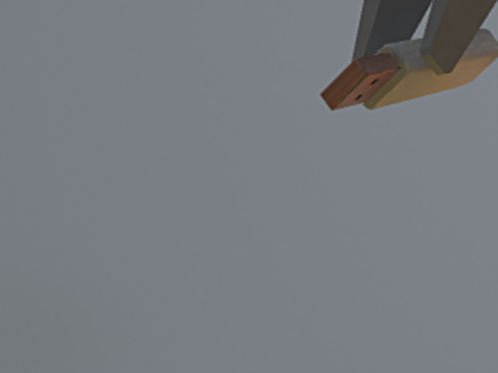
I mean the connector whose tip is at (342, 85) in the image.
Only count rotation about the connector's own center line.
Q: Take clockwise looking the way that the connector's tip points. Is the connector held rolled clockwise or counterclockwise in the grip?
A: Clockwise
